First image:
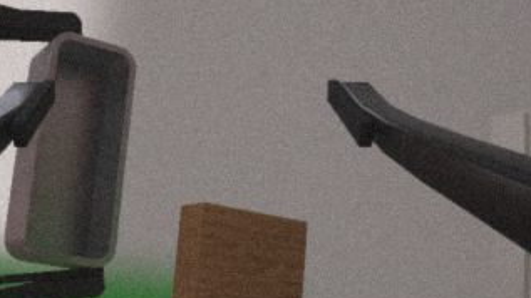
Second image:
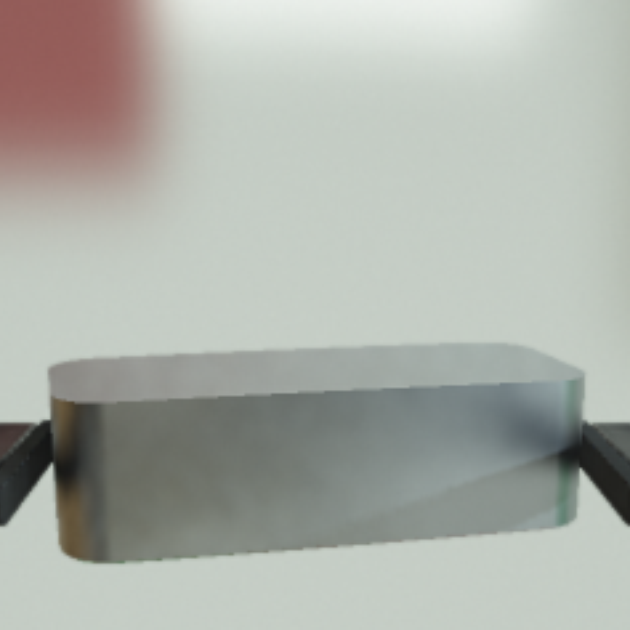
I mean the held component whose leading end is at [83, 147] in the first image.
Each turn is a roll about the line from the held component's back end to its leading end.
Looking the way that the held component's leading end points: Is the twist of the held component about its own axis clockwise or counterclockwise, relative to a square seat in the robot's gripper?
counterclockwise
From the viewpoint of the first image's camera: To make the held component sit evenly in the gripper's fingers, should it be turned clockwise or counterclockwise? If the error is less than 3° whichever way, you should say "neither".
counterclockwise
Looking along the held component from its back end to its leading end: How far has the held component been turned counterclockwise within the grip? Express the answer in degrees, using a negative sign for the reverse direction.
+13
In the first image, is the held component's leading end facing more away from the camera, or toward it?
toward
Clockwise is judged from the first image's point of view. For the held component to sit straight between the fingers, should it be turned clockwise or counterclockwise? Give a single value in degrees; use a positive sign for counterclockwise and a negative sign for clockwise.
+13
